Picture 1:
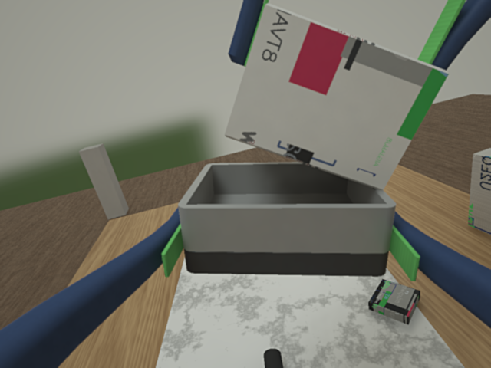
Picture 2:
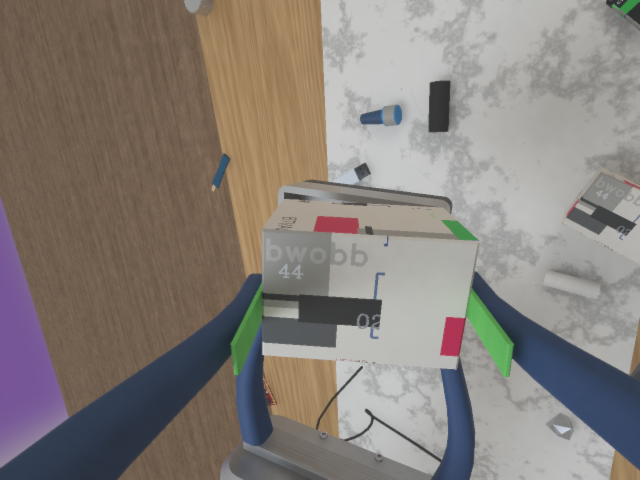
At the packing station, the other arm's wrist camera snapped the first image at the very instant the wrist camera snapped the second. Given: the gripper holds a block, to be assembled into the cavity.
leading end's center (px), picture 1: (298, 149)
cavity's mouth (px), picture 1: (281, 180)
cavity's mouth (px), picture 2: (349, 257)
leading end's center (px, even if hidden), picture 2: (358, 253)
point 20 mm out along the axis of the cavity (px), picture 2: (330, 272)
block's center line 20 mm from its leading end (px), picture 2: (360, 274)
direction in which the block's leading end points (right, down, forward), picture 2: [0.06, -0.30, 0.95]
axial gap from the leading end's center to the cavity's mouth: 10.5 mm
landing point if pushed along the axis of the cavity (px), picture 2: (367, 246)
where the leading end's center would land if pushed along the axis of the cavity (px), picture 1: (297, 175)
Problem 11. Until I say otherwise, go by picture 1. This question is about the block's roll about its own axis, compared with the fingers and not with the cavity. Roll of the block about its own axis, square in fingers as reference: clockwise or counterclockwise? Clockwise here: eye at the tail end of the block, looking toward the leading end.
clockwise
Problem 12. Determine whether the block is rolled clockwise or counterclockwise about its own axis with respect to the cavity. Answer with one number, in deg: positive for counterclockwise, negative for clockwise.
0.9
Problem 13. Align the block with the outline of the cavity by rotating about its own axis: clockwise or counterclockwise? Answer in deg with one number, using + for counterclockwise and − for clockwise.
-0.9
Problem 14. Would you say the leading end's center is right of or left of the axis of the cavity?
right
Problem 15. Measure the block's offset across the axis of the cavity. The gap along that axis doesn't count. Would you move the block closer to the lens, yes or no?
Yes
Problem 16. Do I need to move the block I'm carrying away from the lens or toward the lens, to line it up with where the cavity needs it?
I need to move it toward the lens.
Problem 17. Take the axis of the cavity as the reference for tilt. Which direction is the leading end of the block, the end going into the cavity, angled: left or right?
left
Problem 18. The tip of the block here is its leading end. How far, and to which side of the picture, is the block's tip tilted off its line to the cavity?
20.9° to the left
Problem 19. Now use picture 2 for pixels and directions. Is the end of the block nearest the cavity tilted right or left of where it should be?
left
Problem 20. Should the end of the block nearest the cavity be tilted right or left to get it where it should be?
right
